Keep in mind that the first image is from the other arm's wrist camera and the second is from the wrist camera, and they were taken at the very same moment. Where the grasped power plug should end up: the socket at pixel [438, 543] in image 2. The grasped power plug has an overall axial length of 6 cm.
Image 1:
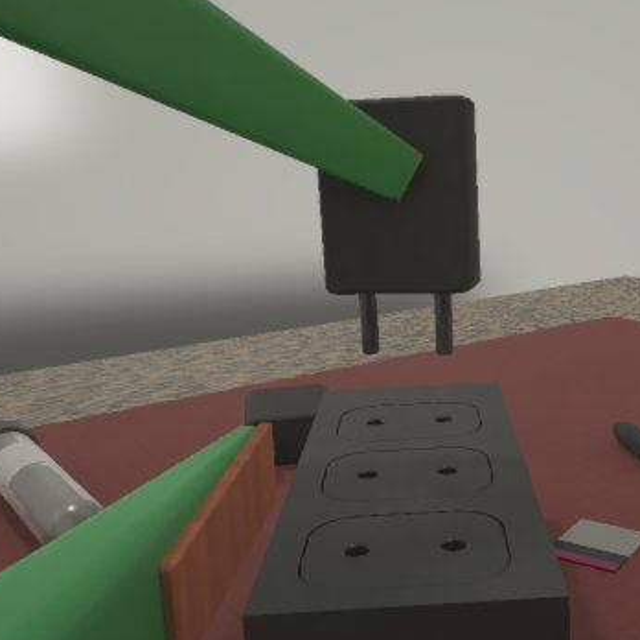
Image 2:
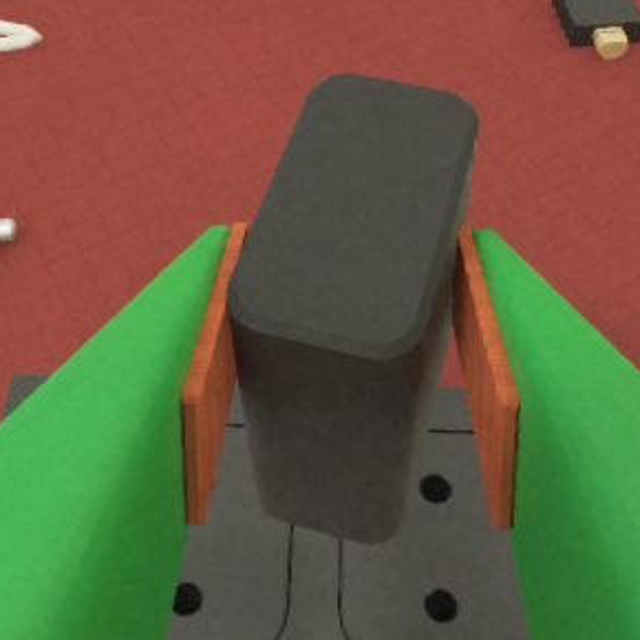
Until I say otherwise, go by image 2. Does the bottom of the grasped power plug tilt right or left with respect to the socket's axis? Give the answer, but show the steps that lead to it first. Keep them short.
Bottom at (356, 462)
50 mm back along its center line: (360, 254)
If it were straight, that would be at (374, 253)
The difference has a component of 13.8 px left
At about 9.07 px/mm, that's 13.8 / 9.07 = 1.5 mm
Its top leans asin(1.5 / 50) = 2° that way, so its bottom points right
Final answer: right

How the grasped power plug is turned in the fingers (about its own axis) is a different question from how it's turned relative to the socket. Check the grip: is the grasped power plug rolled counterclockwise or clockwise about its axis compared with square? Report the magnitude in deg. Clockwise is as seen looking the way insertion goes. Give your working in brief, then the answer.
Across its bottom, its midline runs from (342, 458) to (370, 465)
Square in the fingers, that would run from (341, 461) to (370, 462)
So it's rolled about 15° clockwise
Final answer: clockwise, 15°

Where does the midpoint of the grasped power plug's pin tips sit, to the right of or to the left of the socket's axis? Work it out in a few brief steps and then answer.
Bottom at (356, 462), socket at (438, 543)
Gap along the axis ≈ 25.6 mm
Pushed straight in, it lands at (350, 534)
Its miss has a component of 89.0 px left
Scale that way ≈ 6.24 px/mm
Offset = 89.0 / 6.24 = 14.3 mm
Final answer: left

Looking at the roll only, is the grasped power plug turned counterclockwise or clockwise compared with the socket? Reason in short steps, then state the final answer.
Across its bottom, its midline runs from (342, 458) to (370, 465)
Matched to the socket, that would run from (341, 461) to (370, 462)
So it's rolled about 15° clockwise
Final answer: clockwise

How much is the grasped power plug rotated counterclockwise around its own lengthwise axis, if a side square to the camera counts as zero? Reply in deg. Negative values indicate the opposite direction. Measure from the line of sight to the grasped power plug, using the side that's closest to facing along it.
-14
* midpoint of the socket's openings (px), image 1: (407, 472)
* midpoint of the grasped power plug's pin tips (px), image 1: (407, 353)
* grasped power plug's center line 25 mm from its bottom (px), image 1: (402, 252)
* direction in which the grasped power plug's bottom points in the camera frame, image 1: [0.04, 0.98, 0.20]
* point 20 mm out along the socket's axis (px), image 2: (451, 489)
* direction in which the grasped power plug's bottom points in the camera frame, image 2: [0.01, 0.68, 0.73]
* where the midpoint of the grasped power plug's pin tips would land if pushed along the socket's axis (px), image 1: (412, 451)

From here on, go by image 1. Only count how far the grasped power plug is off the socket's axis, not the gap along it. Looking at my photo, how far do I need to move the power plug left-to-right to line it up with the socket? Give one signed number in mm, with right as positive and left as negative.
-1.5 mm

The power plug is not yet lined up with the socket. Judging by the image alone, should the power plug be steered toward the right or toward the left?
Toward the left

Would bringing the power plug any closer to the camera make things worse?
No
